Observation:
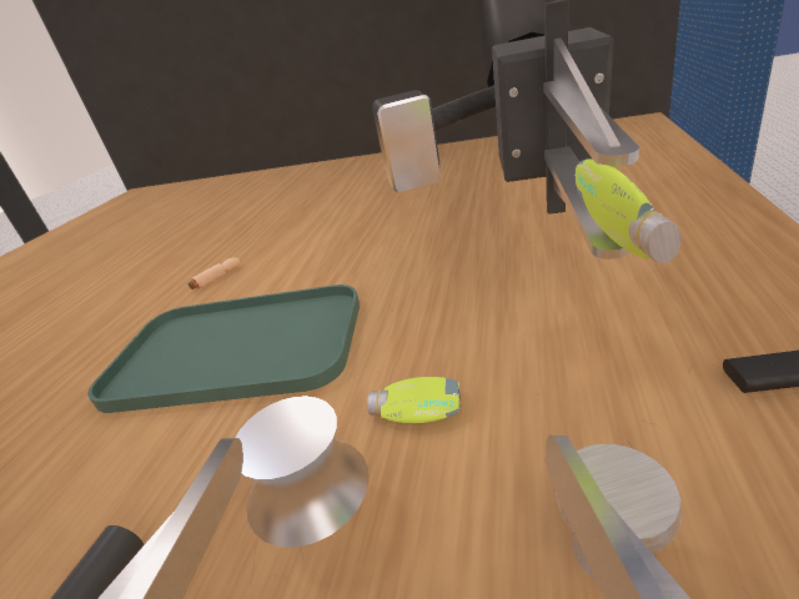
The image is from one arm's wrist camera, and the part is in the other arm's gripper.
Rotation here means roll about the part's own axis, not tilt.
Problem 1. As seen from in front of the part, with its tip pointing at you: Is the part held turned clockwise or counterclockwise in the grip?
counterclockwise

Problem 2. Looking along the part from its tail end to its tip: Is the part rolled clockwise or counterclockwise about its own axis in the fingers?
clockwise

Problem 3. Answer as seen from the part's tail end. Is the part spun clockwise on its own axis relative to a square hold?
yes

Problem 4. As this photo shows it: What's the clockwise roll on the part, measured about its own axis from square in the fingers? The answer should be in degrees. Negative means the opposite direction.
-17
